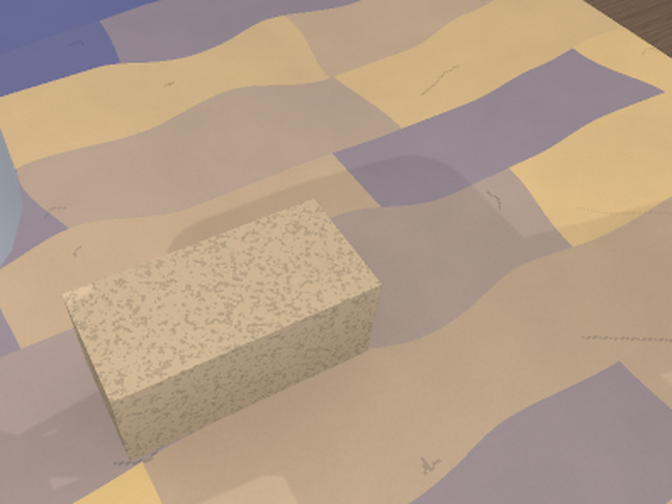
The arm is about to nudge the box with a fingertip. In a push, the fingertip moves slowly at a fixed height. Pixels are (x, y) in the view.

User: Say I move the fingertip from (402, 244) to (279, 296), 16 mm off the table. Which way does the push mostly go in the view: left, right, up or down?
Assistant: left

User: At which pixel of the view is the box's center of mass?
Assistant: (225, 324)

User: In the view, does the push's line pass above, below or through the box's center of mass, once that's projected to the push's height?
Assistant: Through it

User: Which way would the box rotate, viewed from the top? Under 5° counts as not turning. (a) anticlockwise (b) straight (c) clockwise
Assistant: b
